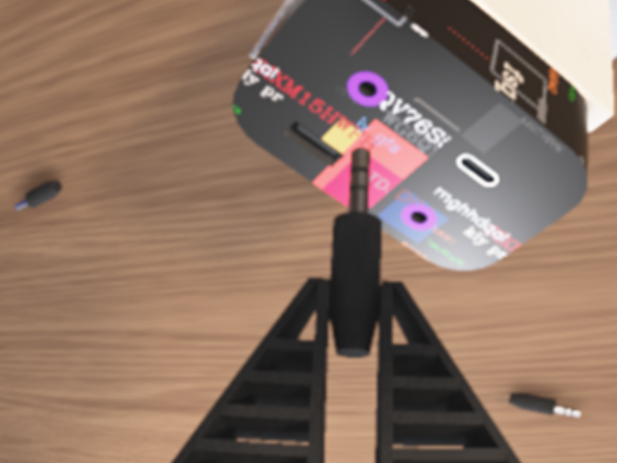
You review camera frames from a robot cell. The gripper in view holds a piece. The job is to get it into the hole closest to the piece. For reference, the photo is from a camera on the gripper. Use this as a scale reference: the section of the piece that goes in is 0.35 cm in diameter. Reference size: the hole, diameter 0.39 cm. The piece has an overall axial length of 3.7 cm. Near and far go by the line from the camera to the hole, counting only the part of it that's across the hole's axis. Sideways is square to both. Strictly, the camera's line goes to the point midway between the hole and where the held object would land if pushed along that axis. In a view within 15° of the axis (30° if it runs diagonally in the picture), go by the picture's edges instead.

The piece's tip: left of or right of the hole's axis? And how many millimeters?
Right, 2.9 mm
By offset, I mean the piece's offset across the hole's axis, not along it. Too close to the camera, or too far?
Too far.
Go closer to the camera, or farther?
Closer.
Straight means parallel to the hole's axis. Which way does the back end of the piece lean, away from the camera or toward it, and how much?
Away from the camera, 15 degrees.
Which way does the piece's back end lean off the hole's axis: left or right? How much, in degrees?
Right, 15°
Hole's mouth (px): [367, 89]
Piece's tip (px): [361, 150]
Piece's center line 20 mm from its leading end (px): [356, 255]
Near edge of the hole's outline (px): [370, 81]
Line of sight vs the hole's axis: 38°
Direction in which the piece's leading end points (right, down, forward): [-0.01, -0.90, 0.44]
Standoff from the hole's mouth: 14.7 mm
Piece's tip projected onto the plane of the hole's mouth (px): [379, 101]
